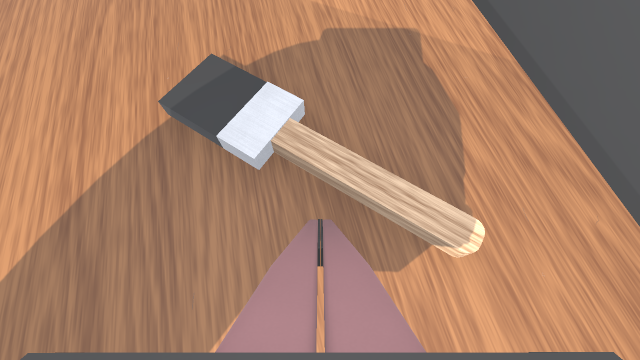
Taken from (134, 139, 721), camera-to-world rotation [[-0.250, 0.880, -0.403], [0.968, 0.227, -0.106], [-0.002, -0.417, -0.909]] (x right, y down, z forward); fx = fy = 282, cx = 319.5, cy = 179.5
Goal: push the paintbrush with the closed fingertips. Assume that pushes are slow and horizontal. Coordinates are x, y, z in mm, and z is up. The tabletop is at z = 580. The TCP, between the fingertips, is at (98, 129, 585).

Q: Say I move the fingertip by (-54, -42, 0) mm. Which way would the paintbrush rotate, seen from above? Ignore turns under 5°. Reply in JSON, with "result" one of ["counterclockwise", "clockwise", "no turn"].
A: {"result": "no turn"}

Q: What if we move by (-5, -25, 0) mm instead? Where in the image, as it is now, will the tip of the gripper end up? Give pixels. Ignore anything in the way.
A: (276, 205)

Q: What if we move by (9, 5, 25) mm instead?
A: (327, 234)
